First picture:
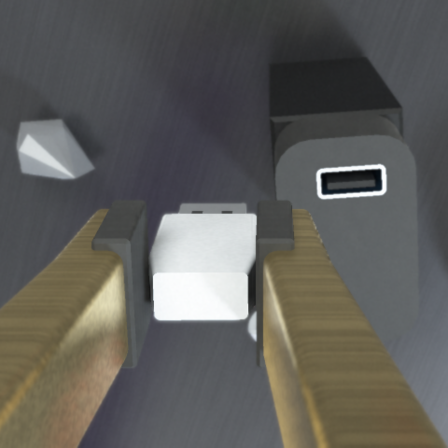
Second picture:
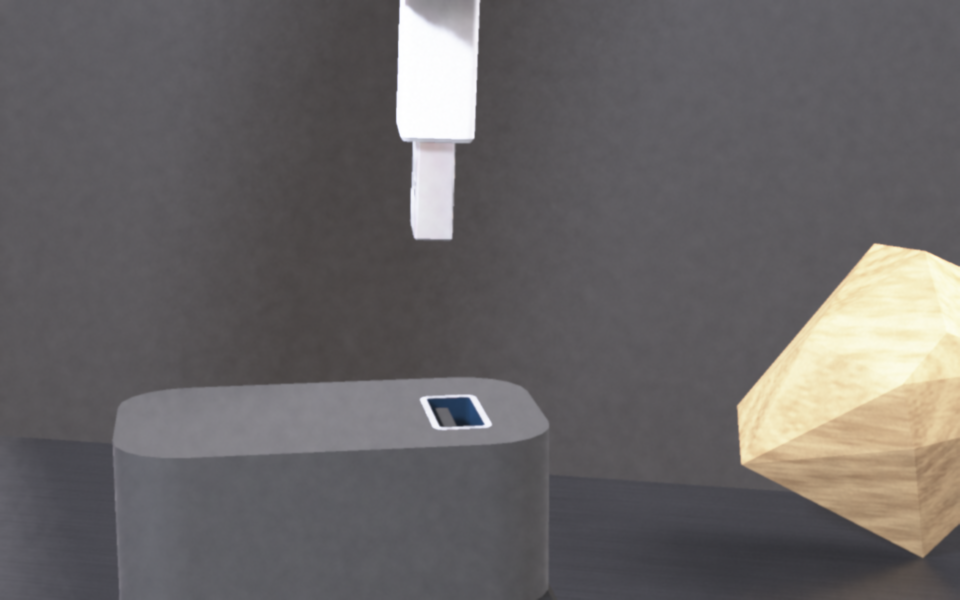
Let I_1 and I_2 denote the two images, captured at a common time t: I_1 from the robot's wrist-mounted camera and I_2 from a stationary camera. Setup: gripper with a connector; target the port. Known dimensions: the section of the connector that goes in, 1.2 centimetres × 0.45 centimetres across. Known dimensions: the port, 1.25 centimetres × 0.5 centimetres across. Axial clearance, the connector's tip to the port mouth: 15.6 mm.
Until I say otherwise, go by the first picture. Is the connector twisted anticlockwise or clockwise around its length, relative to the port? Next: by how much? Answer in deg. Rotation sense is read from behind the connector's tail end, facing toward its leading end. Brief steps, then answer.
Across its leading end, its midline runs from (181, 214) to (246, 214)
Matched to the port, that would run from (181, 217) to (246, 212)
So it's rolled about 4° clockwise
Answer: Clockwise, 4°

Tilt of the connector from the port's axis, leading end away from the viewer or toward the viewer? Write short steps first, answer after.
Leading end at (213, 214)
30 mm back along its center line: (203, 278)
If it were straight, that would be at (201, 285)
The difference has a component of 7.4 px toward the viewer
At about 6.17 px/mm, that's 7.4 / 6.17 = 1.2 mm
Its tail end leans asin(1.2 / 30) = 2° that way, so its leading end points away from the viewer
Answer: Away

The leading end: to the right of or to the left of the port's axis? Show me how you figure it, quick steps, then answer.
Leading end at (213, 214), port at (351, 181)
Gap along the axis ≈ 15.6 mm
Pushed straight in, it lands at (218, 187)
Its miss has a component of 132.7 px to the left
Scale that way ≈ 4.95 px/mm
Offset = 132.7 / 4.95 = 26.8 mm
Answer: Left
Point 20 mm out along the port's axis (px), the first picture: (362, 216)
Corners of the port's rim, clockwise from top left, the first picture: (319, 172), (382, 167), (382, 191), (321, 195)
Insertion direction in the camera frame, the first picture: [0.00, -0.30, 0.95]
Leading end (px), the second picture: (430, 231)
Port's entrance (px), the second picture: (455, 411)
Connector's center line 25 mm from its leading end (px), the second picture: (437, 25)
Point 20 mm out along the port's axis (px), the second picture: (454, 232)
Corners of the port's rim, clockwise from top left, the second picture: (425, 398), (469, 396), (486, 426), (439, 428)
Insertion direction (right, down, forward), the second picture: [0.00, 0.98, 0.20]
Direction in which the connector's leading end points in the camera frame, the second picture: [-0.04, 0.98, 0.21]
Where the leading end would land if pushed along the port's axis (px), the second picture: (431, 355)

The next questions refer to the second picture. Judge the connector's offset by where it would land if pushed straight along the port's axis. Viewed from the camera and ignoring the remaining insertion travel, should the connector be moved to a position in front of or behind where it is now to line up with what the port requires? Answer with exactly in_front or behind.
in_front

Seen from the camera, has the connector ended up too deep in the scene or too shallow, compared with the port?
Too deep
